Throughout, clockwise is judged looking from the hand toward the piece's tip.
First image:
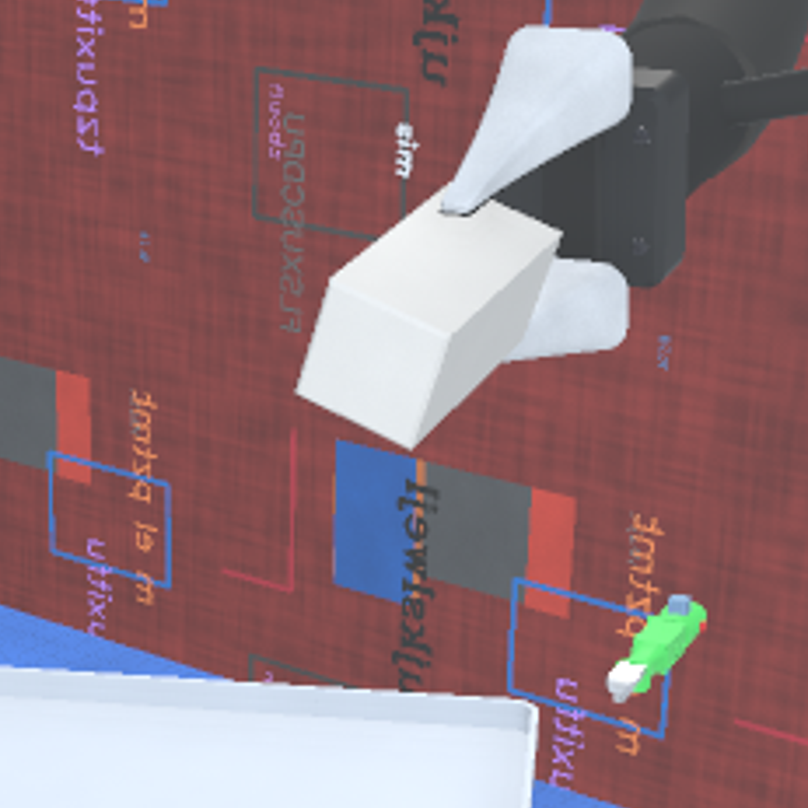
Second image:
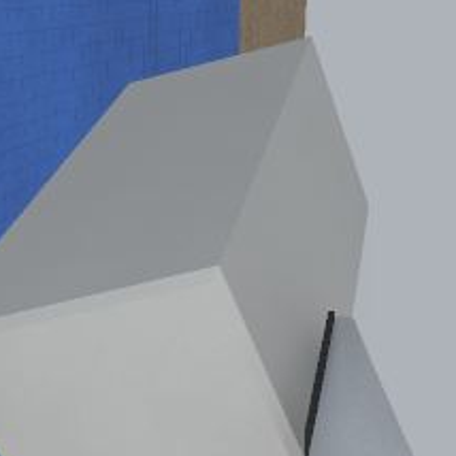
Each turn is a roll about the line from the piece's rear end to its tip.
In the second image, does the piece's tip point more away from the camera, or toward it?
Away

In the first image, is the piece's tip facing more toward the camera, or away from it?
Toward

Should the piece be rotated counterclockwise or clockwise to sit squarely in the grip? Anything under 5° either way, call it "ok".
Clockwise

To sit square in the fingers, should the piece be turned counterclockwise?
No
